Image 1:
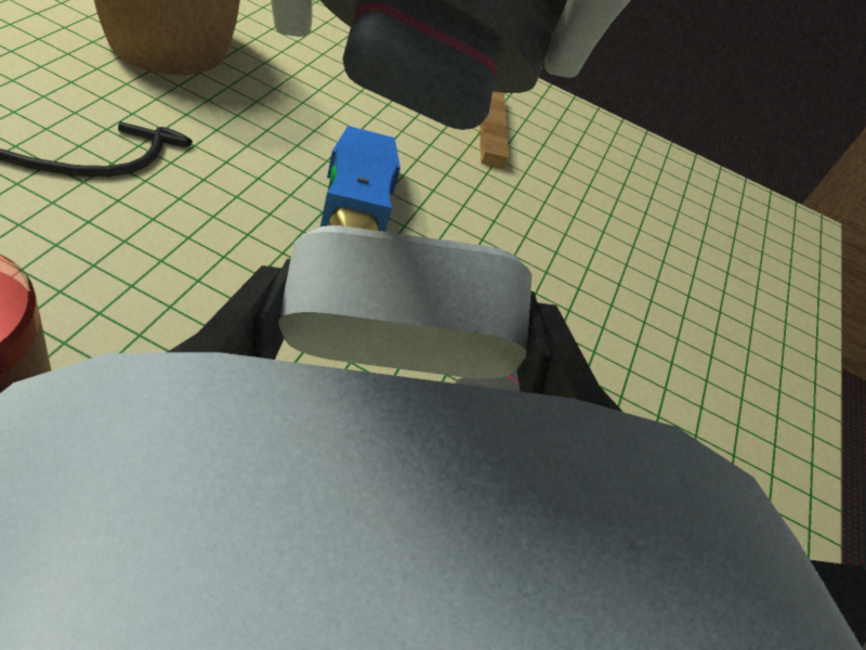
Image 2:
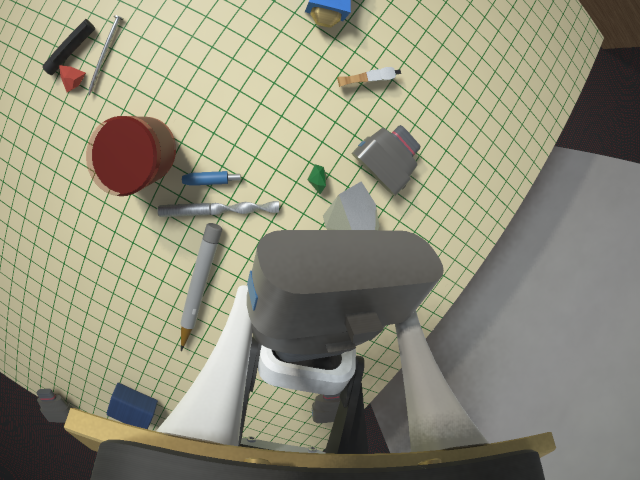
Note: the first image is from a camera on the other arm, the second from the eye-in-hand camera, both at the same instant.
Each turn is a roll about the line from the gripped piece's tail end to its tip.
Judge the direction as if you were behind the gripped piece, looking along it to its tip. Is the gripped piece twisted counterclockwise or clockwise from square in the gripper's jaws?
Counterclockwise
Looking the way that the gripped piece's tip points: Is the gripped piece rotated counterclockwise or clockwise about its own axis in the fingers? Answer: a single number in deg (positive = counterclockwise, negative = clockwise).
18
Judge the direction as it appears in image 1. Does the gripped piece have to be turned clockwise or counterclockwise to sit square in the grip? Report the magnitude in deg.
Counterclockwise, 18°
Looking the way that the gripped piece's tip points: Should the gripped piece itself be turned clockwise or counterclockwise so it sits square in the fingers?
Clockwise
